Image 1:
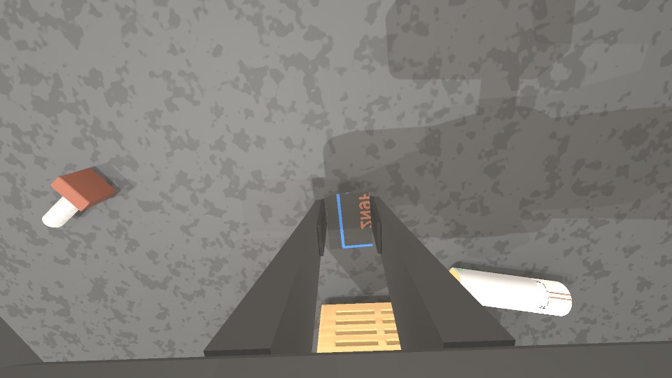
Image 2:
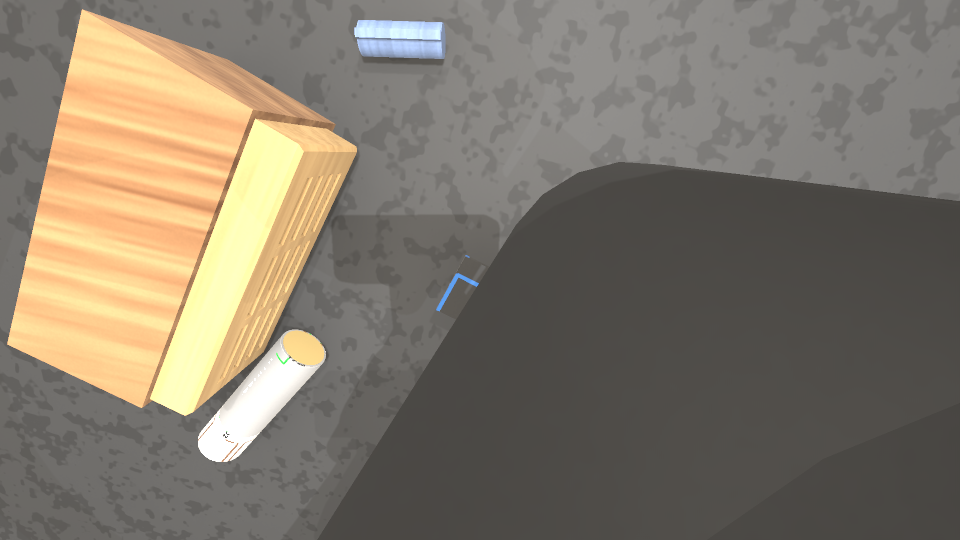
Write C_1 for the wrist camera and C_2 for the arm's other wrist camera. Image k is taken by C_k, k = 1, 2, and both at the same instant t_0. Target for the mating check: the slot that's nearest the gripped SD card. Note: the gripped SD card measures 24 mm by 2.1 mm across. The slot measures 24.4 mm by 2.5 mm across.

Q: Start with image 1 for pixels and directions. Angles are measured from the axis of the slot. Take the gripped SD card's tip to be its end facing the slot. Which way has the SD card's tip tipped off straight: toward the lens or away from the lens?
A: Toward the lens, by 3°.
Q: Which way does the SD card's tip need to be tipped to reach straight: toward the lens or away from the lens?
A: Away from the lens, by 3°.
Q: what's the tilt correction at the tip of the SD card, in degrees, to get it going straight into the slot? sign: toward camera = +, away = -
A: -3°
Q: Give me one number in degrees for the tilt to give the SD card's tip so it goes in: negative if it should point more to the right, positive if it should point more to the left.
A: +2°
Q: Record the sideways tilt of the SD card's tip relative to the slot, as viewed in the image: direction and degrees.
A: Right, 2°
